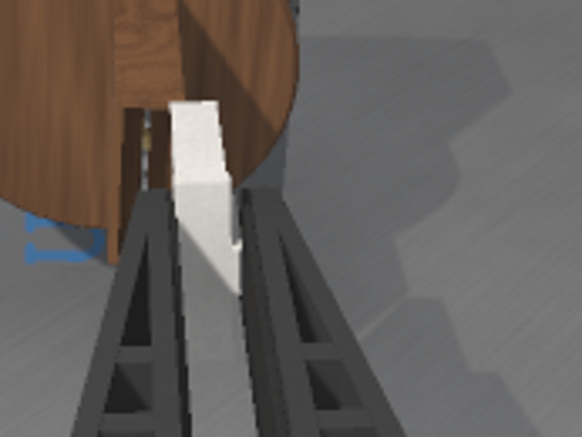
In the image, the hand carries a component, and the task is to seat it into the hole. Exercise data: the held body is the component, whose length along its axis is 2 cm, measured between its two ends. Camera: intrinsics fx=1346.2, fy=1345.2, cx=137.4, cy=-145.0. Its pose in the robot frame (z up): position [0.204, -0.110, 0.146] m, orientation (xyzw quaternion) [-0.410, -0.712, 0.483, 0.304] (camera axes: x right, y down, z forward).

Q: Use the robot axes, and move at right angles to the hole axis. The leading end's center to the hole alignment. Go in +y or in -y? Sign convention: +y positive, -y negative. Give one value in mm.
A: -5.2
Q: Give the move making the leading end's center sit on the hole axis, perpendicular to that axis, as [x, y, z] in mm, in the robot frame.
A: [2.9, -5.2, -2.8]
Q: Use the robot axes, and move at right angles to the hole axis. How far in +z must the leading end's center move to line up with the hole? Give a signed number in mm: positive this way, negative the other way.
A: -2.8
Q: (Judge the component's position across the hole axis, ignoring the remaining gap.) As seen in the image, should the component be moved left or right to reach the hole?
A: Left
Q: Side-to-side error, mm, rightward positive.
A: 6.2 mm
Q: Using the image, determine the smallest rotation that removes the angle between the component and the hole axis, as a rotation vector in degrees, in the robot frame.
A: [-1, 2, 0]
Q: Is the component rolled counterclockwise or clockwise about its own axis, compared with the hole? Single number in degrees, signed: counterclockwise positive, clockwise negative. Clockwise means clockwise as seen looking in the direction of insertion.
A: 4
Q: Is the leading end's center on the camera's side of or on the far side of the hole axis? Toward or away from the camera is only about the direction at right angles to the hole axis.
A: Camera's side
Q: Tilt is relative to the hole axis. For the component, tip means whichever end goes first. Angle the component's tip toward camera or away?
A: toward
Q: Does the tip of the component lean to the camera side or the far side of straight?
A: It leans to the far side, by 3°.
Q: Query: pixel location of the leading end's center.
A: [195, 177]
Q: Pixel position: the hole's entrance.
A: [145, 184]
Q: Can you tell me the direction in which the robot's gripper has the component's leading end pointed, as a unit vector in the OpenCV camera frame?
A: [-0.01, -0.31, 0.95]
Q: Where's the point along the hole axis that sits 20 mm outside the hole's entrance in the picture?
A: [148, 288]
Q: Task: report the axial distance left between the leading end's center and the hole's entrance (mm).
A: 2.5
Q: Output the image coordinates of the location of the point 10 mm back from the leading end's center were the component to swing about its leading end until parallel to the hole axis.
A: [199, 226]
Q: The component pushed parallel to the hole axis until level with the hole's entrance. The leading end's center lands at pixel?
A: [194, 166]
